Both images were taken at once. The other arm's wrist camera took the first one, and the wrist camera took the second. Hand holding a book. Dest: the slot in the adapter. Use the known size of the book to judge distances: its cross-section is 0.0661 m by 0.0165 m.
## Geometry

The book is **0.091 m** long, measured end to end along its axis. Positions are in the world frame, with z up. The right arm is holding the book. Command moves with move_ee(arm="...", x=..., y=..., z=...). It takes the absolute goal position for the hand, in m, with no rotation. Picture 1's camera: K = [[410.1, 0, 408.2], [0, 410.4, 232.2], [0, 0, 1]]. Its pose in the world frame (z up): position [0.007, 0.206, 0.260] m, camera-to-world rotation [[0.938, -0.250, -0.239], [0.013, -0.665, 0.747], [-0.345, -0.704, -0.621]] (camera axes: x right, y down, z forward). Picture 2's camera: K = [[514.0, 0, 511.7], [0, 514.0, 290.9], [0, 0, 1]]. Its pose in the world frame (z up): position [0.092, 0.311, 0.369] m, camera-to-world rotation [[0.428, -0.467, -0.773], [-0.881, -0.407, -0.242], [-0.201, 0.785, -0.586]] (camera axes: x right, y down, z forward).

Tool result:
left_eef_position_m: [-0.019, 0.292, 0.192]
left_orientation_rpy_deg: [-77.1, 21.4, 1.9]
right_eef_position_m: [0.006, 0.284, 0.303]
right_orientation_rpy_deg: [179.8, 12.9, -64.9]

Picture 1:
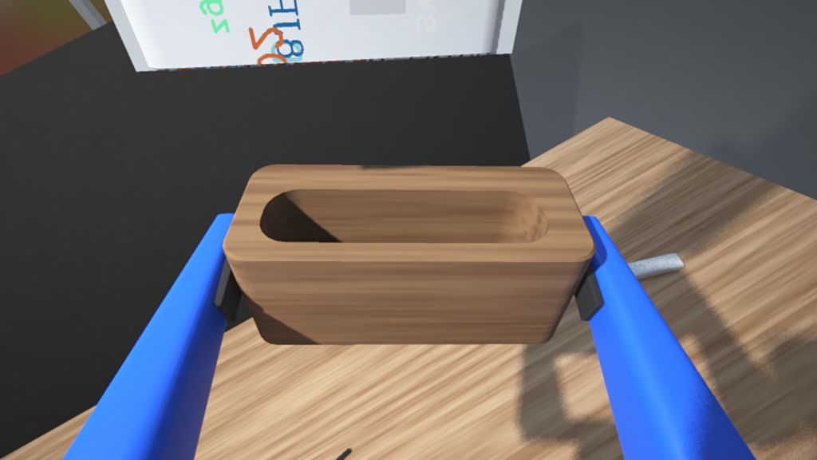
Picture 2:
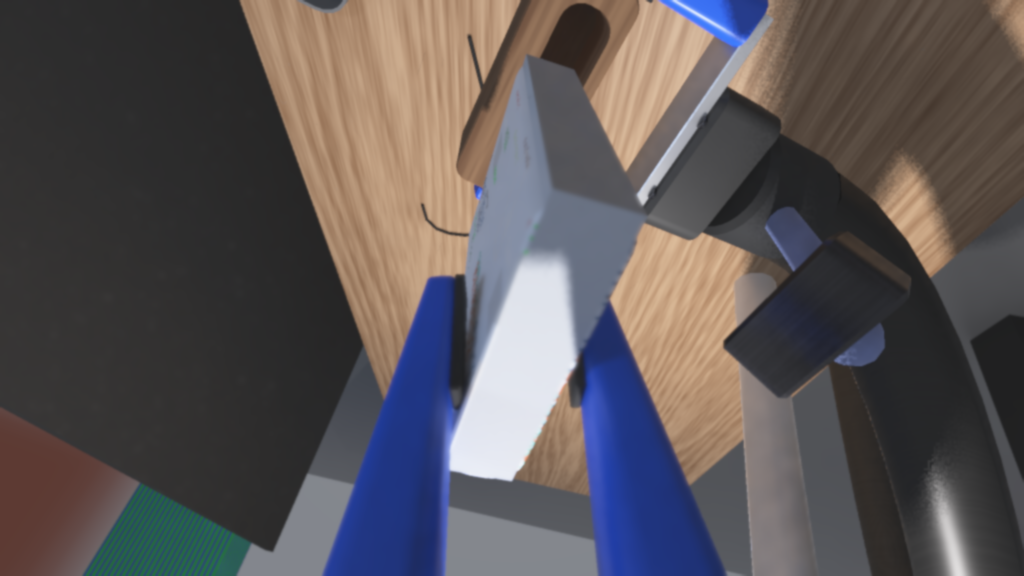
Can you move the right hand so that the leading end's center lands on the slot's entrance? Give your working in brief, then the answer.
Now at [0.006, 0.284, 0.303]
Move by [0.000, -0.004, -0.040]
x: 0.006 + 0.000 = 0.006
y: 0.284 - 0.004 = 0.280
z: 0.303 - 0.040 = 0.263
Final answer: move_ee(arm="right", x=0.006, y=0.280, z=0.263)

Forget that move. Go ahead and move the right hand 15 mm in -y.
move_ee(arm="right", x=0.006, y=0.269, z=0.303)

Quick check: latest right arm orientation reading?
[179.8, 12.9, -64.9]
